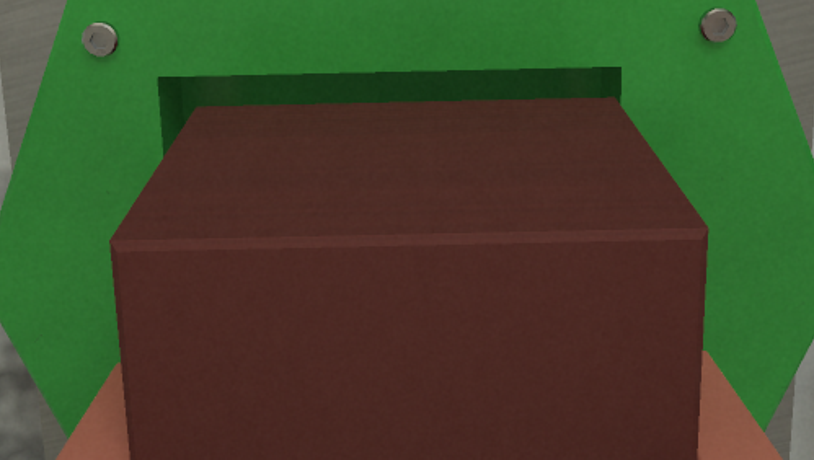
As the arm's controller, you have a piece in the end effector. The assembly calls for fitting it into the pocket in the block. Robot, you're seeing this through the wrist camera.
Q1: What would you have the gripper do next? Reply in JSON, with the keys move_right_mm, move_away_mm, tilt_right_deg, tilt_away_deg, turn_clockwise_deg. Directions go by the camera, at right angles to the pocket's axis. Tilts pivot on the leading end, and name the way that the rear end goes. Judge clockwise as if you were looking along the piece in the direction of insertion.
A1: {"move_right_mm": -2.0, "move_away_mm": -0.1, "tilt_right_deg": 0, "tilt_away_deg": 0, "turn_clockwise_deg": 0}

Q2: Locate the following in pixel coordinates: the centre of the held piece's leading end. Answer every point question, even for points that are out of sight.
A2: [409, 291]

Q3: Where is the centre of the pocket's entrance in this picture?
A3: [394, 286]

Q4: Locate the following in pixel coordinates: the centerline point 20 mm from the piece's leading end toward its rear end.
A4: [411, 366]

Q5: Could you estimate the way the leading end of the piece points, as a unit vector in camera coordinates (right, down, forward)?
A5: [0.00, -0.25, 0.97]

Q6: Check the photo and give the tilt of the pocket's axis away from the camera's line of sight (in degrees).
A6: 25°

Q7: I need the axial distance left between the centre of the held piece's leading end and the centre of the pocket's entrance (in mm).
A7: 1.5 mm

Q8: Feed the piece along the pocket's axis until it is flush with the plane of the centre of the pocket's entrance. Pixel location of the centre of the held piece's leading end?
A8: [409, 286]

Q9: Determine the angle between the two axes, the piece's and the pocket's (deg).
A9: 0°
